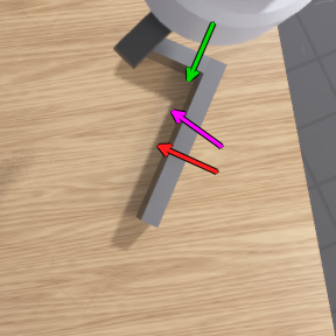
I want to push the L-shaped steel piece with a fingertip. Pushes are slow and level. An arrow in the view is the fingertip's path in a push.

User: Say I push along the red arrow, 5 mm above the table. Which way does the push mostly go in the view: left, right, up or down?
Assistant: left

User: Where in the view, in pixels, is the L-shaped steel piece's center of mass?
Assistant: (178, 118)

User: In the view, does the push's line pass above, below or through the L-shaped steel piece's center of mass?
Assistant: Below it

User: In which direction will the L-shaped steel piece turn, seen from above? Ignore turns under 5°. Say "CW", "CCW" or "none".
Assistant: CW
